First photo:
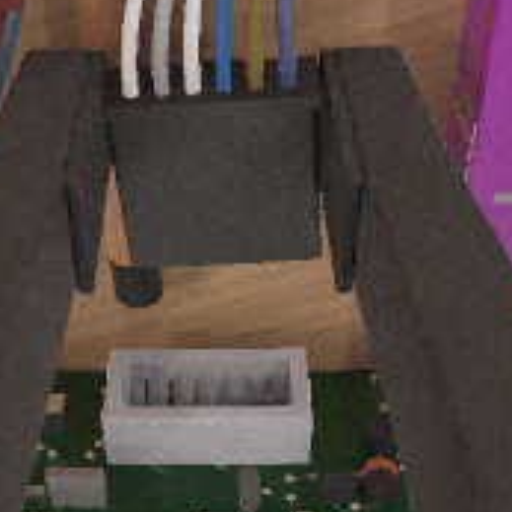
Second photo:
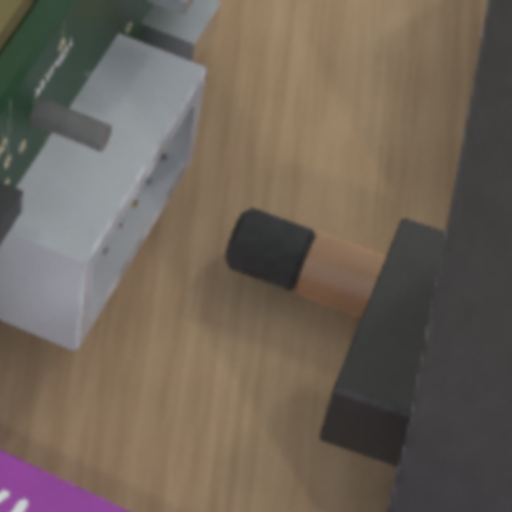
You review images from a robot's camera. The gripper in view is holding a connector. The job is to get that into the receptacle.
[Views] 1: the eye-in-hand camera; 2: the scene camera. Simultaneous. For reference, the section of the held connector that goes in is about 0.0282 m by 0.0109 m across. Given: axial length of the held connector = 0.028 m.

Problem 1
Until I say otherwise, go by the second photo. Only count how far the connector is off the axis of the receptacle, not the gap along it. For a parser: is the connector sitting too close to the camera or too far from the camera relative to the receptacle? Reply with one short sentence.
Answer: It is too close to the camera.
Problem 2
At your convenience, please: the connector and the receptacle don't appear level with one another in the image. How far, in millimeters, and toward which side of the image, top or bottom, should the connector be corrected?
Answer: Toward the top, 3.1 mm
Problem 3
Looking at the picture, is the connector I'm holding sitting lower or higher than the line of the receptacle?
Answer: lower
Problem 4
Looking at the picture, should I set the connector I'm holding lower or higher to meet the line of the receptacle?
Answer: higher
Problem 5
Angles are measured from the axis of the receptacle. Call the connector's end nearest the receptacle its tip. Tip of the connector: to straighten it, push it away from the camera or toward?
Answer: Away
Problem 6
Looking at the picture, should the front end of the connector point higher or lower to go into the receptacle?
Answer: higher
